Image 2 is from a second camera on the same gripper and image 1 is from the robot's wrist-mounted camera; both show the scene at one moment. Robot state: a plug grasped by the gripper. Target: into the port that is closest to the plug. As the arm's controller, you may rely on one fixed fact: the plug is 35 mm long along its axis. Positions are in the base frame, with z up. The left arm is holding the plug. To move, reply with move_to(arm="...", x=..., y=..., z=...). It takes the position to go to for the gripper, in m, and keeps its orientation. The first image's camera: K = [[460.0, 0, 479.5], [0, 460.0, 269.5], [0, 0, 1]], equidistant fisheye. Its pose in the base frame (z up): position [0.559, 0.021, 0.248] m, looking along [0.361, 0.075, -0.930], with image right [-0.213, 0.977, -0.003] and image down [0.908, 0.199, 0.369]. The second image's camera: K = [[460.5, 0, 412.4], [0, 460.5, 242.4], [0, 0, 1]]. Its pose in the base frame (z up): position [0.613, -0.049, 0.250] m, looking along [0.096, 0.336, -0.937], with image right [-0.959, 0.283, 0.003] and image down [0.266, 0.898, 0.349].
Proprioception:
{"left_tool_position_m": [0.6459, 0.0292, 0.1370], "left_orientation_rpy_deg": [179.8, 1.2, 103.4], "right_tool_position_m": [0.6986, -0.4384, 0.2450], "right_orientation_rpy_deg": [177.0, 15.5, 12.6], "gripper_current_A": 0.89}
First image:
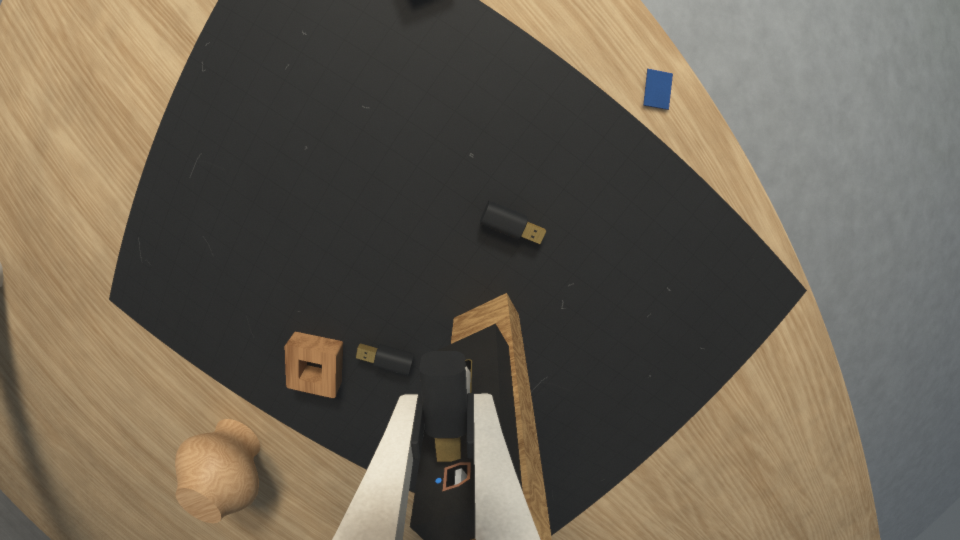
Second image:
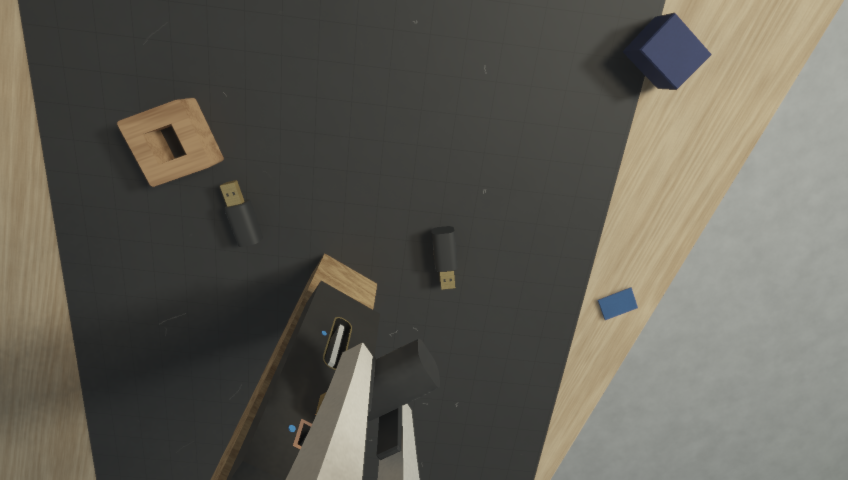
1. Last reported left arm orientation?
[179.8, 1.2, 103.4]
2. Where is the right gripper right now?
[0.6986, -0.4384, 0.2450]
